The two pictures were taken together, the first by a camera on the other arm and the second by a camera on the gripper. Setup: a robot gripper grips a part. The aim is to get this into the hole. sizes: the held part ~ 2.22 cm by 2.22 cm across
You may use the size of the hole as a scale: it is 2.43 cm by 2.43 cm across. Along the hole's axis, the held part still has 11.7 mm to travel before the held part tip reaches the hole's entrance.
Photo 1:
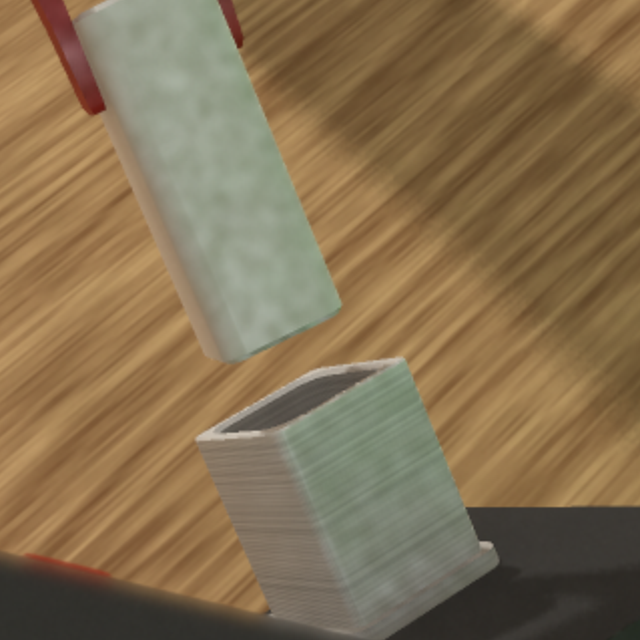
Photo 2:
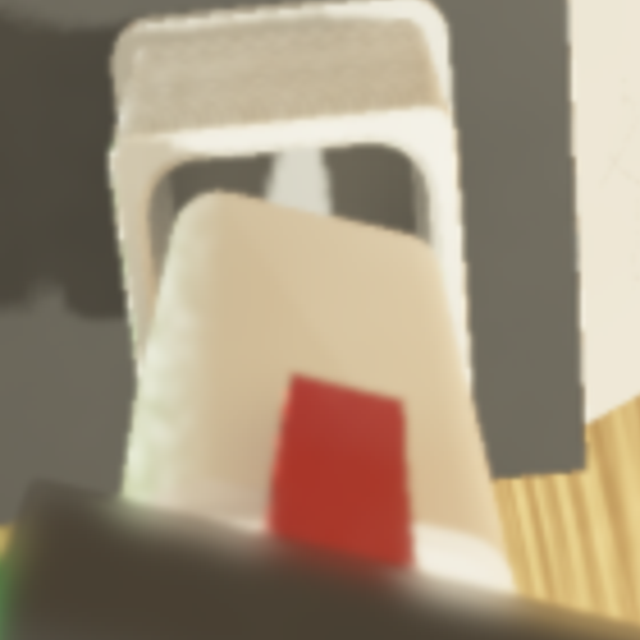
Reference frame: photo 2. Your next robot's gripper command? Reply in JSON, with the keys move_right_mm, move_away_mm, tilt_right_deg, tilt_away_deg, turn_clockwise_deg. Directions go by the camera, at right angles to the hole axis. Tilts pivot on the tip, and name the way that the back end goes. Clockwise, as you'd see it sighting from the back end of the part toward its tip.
{"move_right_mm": 0.9, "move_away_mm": -0.2, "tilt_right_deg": 0, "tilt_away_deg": 0, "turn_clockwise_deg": -19}
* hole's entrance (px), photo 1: x=296, y=398
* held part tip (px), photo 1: x=273, y=335
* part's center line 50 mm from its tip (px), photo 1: x=155, y=55
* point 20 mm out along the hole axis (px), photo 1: x=251, y=292
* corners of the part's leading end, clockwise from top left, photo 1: x=208, y=357, x=311, y=307, x=343, y=312, x=233, y=365
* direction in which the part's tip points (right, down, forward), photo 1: [0.42, 0.87, 0.26]
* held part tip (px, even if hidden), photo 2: x=287, y=339
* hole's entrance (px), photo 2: x=295, y=291
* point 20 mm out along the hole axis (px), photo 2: x=299, y=371
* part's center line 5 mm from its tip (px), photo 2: x=288, y=360
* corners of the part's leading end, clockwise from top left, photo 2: x=193, y=192, x=439, y=250, x=375, y=478, x=141, y=426
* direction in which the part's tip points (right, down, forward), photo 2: [-0.01, -0.45, 0.89]
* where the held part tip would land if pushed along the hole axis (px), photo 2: x=286, y=294
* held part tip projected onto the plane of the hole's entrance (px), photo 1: x=300, y=397
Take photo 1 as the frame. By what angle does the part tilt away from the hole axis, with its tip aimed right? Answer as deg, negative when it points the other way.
0
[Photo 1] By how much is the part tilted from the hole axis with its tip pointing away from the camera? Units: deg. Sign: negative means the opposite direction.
0
